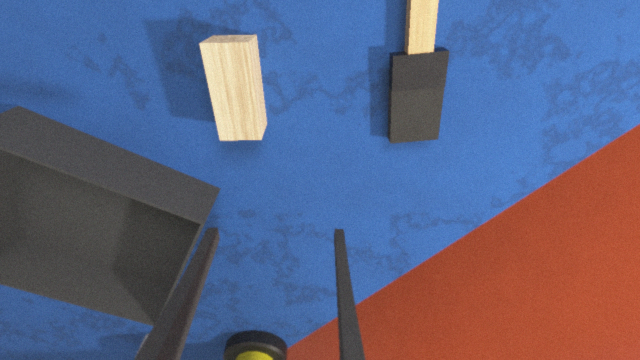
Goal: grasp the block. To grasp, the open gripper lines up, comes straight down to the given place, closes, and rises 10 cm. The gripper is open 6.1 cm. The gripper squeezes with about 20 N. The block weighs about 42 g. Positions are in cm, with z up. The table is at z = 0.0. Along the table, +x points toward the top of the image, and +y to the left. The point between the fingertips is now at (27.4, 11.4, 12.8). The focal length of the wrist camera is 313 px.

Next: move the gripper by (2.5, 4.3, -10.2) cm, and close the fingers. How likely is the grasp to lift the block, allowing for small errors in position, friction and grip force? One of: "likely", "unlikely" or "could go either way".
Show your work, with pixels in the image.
Open fingertips: (192, 115) and (273, 116)
Their height above the table: 2.6 cm
Way in: clear.
The fingers overlap it by 0.5 cm from their tips.
Width at the pads: 3.1 cm
Once gripped, the pads press on it head-on.
Weight: about 42 g
Center of mass: (237, 88), 1.8 cm horizontally from the middle of where it's gripped
The pads can hold that.
Answer: likely

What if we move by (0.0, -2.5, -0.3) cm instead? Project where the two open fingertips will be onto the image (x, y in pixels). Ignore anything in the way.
(266, 229) and (380, 230)

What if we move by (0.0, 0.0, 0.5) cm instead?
(216, 238) and (334, 239)

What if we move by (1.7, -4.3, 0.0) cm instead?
(298, 206) and (420, 208)

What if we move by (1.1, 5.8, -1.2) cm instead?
(113, 201) and (226, 203)

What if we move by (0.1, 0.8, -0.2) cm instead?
(203, 229) and (318, 230)

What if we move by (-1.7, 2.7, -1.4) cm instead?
(184, 237) and (286, 238)

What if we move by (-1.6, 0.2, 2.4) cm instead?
(207, 290) and (332, 291)

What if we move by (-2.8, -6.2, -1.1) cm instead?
(334, 254) and (434, 255)
